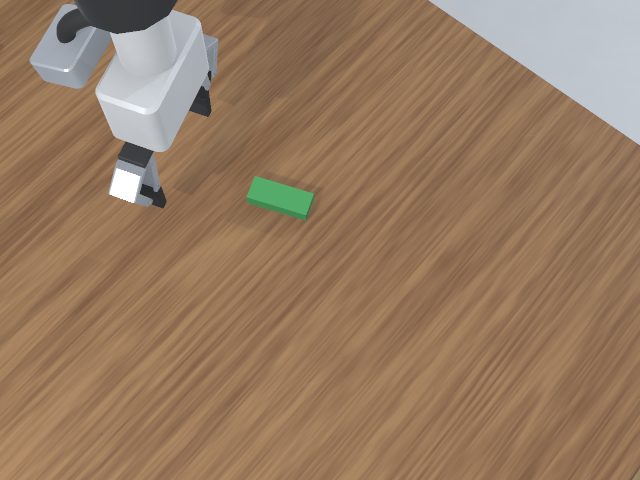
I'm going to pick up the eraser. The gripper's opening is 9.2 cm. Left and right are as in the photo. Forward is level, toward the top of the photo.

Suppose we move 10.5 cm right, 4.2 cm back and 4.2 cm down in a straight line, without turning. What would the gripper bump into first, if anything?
The table
